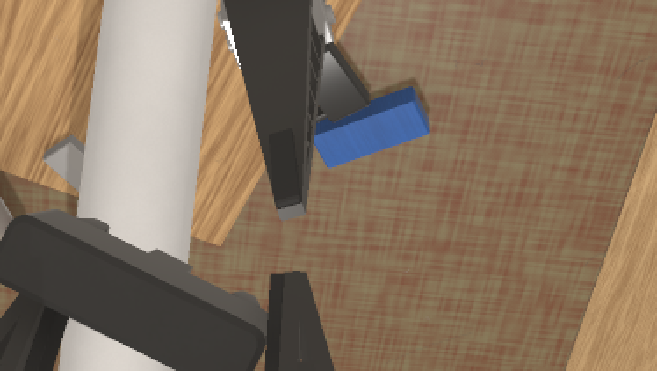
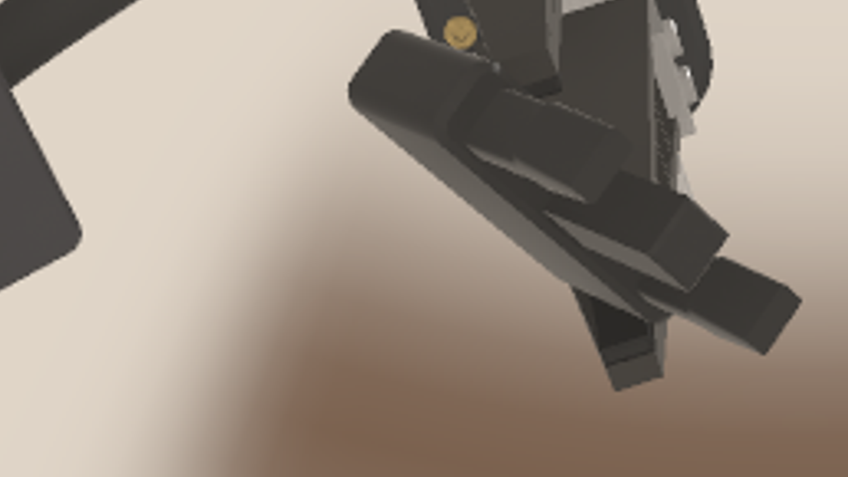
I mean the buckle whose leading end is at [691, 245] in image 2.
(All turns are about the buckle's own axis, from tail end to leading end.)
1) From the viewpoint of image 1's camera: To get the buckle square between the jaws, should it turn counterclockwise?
yes
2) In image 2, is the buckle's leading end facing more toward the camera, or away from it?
toward
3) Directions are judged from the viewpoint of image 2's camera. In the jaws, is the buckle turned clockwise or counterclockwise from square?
counterclockwise
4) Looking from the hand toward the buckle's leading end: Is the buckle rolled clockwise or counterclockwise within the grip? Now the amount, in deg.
27° clockwise
